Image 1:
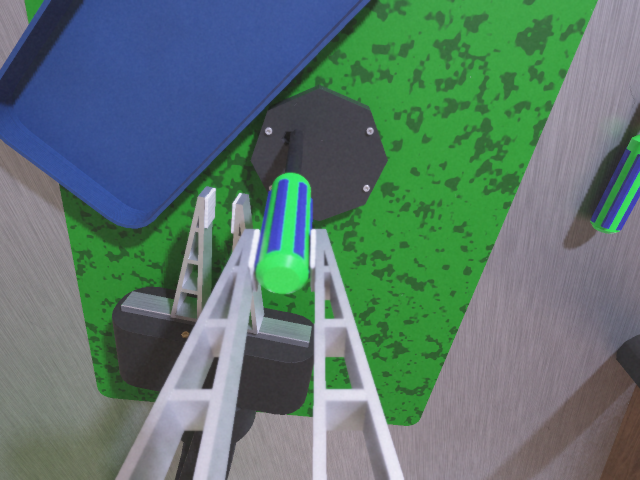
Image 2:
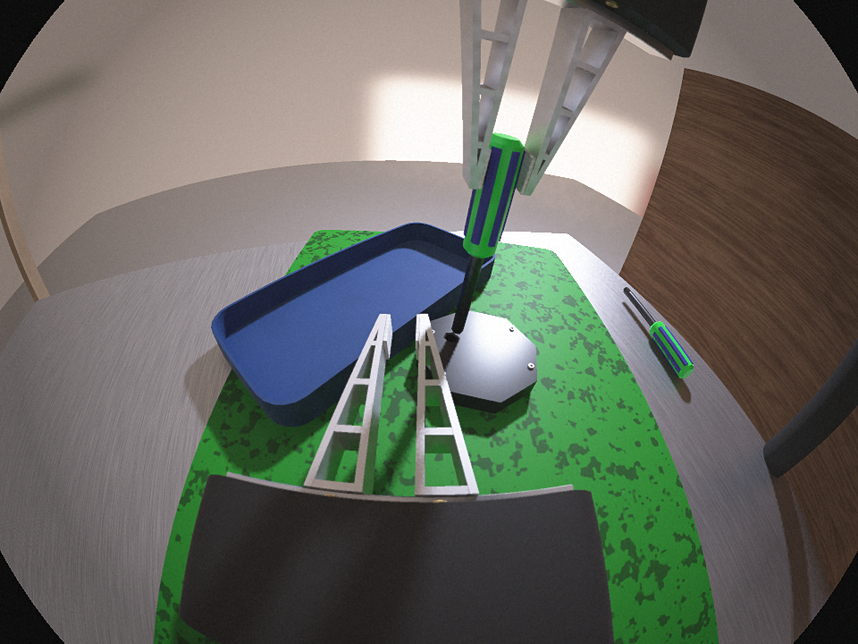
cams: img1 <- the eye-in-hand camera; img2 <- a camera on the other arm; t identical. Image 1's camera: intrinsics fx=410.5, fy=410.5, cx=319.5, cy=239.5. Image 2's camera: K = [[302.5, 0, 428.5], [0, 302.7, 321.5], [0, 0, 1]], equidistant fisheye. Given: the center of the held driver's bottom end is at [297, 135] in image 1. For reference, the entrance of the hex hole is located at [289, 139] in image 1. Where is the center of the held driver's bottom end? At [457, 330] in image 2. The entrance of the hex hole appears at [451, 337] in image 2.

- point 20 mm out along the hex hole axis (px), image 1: [287, 149]

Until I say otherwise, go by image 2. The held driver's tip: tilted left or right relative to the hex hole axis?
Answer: left
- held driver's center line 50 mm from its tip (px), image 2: [472, 275]
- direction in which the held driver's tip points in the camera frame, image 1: [0.00, -0.59, 0.81]
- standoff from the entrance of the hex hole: 0.30 cm
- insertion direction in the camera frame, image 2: [-0.10, 0.75, 0.65]

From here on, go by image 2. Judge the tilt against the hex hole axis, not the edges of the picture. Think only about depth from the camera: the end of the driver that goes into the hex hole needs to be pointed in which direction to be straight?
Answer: Toward the camera
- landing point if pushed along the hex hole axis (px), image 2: [456, 333]

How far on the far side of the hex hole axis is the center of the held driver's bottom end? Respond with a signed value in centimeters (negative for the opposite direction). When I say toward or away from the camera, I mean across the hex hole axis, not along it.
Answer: 0.50
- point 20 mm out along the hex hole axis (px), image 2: [455, 315]
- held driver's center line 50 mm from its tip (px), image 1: [293, 171]
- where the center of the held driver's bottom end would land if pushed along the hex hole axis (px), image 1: [297, 133]

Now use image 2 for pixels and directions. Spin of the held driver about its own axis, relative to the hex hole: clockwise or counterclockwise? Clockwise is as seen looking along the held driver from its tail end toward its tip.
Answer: clockwise

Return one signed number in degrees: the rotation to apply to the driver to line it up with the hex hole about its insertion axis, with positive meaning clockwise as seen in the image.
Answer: -20
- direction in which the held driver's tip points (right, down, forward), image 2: [-0.12, 0.69, 0.72]

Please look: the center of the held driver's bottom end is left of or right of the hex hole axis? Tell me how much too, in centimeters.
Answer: right, 0.33 cm
